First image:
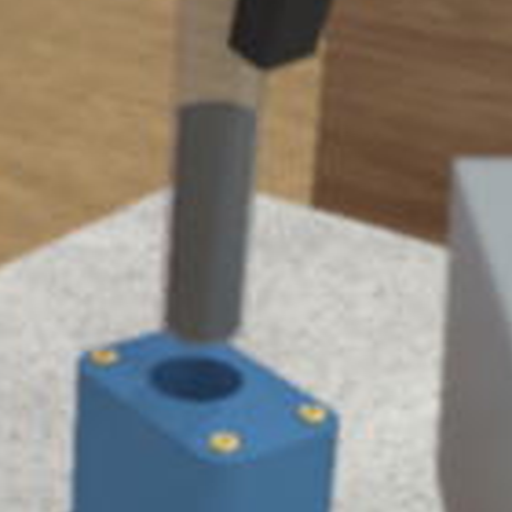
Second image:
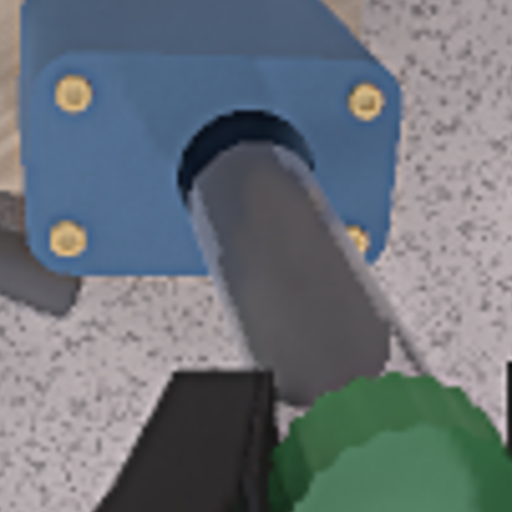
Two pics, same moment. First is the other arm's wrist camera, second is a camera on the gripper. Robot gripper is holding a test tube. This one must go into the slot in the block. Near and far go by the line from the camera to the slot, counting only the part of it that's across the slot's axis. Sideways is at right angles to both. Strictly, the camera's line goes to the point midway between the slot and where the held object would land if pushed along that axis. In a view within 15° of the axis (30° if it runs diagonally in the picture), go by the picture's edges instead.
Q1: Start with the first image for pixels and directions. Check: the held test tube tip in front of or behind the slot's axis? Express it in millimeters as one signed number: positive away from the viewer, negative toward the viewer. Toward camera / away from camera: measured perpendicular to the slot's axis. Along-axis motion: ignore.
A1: -0.6
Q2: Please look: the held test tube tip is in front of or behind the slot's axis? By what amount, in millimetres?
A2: 0.6 mm in front
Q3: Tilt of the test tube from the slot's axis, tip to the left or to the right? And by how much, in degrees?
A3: 0°
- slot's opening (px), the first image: (196, 378)
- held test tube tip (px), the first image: (202, 332)
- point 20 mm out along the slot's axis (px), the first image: (202, 282)
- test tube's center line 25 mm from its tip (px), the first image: (210, 209)
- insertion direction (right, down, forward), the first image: [-0.07, 0.95, 0.30]
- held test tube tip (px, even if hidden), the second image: (253, 201)
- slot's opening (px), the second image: (246, 175)
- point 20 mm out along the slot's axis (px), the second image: (273, 228)
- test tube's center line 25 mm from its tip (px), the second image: (289, 277)
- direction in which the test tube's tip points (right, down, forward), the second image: [-0.11, -0.34, 0.94]
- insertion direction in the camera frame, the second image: [-0.11, -0.33, 0.94]
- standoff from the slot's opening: 10.1 mm
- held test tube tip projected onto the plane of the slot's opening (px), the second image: (240, 176)
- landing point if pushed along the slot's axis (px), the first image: (198, 380)
